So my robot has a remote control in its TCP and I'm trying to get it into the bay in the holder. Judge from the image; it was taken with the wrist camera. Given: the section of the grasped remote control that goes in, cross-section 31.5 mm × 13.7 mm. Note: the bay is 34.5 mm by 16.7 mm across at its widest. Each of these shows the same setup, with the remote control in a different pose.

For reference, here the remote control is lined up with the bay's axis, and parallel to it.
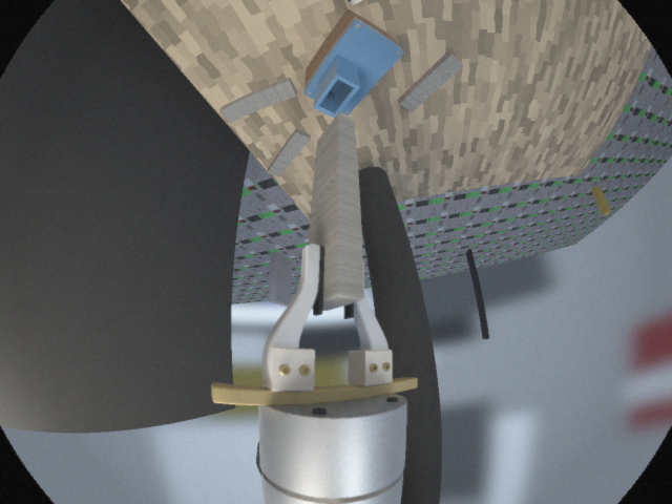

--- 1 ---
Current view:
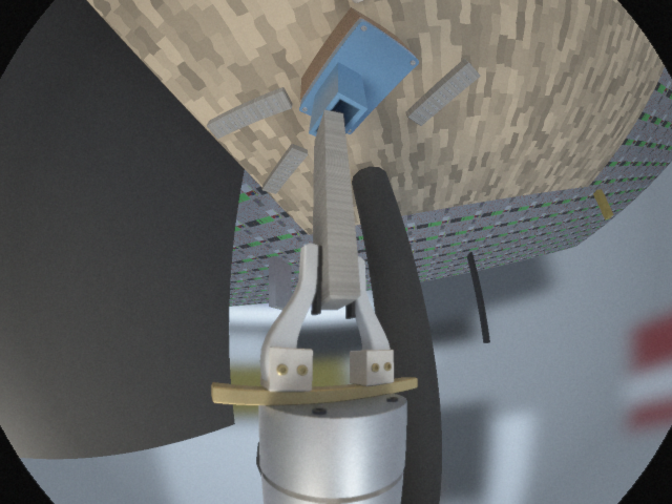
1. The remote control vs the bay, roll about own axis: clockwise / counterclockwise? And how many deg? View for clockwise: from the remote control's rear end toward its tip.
15 degrees counterclockwise
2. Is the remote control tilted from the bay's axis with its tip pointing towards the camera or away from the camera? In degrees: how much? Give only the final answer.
2 degrees towards
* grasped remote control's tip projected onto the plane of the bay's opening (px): (327, 126)
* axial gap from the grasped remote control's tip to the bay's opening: 0.7 mm

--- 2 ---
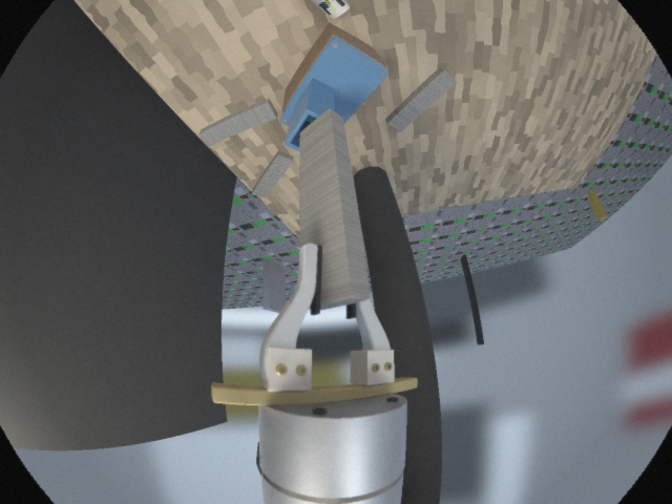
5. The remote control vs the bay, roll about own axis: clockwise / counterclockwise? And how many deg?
14 degrees clockwise
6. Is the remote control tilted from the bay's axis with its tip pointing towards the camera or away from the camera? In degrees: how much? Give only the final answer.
3 degrees towards
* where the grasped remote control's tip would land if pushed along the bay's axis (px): (321, 116)
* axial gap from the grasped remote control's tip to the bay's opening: 12.4 mm

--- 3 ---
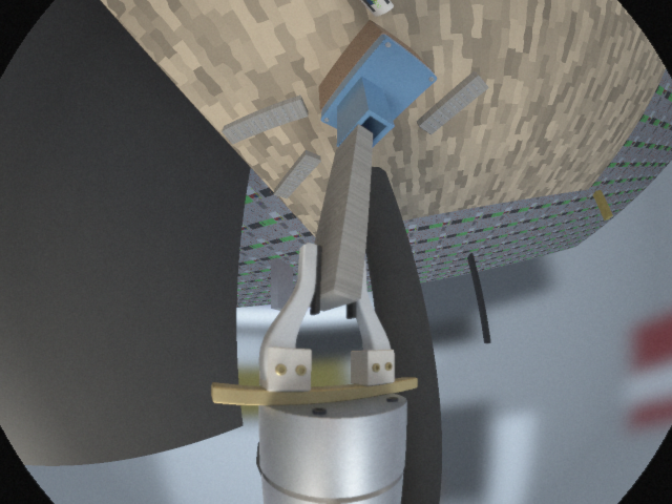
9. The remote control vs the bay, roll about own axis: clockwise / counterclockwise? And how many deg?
0 degrees
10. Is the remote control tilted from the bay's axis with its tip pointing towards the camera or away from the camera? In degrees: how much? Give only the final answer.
6 degrees away
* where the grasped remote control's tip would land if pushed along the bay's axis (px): (353, 139)
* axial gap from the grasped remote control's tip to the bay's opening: 2.0 mm

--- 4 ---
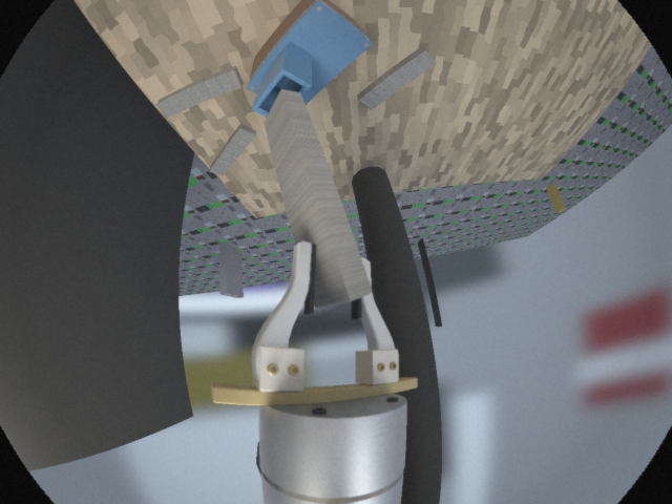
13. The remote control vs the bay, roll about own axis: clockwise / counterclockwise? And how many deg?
11 degrees counterclockwise
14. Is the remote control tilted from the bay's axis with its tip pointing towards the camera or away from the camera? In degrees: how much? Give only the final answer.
7 degrees towards
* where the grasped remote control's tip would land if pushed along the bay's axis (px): (283, 94)
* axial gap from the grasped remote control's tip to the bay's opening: 18.4 mm

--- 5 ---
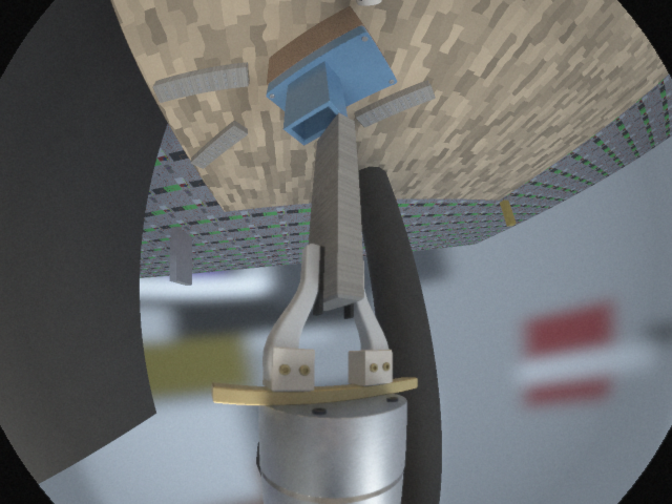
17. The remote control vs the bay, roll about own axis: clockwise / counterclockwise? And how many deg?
25 degrees counterclockwise
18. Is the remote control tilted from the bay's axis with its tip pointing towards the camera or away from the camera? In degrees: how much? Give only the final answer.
7 degrees away
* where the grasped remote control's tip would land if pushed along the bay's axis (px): (334, 128)
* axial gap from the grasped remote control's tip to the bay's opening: 2.0 mm

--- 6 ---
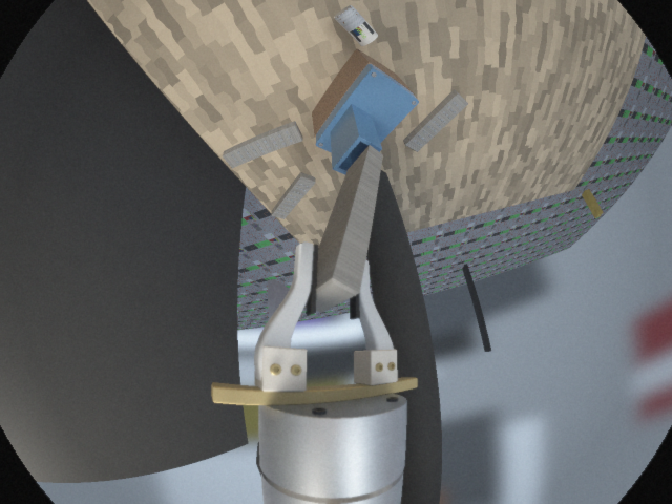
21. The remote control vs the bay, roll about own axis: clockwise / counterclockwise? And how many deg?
0 degrees
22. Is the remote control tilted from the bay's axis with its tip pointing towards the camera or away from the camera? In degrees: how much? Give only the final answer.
13 degrees away
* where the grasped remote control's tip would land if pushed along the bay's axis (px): (362, 152)
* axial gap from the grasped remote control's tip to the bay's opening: 13.5 mm

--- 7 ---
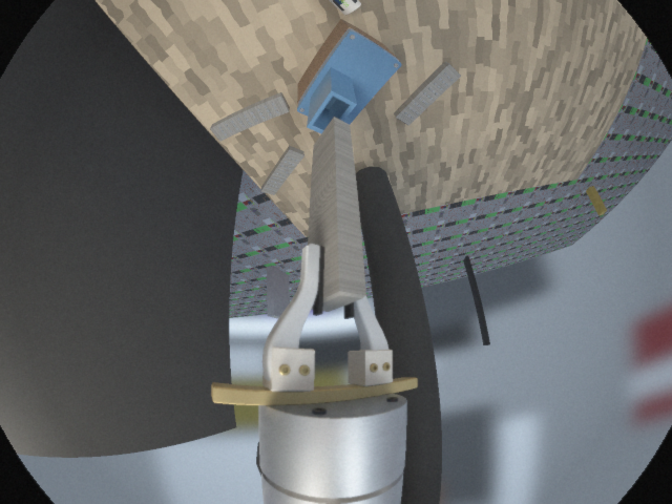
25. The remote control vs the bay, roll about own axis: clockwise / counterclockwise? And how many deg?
0 degrees
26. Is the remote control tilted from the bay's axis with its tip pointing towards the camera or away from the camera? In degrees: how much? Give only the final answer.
0 degrees
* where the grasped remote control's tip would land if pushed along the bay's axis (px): (330, 116)
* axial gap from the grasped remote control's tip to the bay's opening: 29.7 mm
